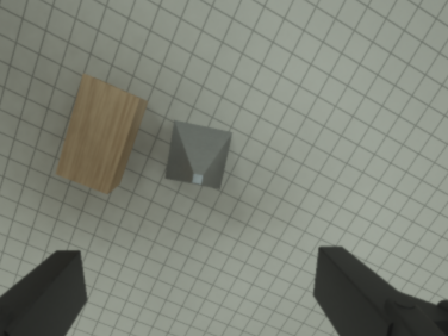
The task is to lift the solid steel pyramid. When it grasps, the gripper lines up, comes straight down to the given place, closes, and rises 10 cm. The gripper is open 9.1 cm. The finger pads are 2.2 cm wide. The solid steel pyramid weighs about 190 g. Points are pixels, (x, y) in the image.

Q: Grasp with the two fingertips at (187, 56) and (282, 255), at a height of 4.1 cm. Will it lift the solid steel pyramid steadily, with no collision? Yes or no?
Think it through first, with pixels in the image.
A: Way in: clear.
The fingers overlap it by 1.8 cm from their tips.
They meet a corner or a slope.
That's too steep for friction to hold.
Answer: No
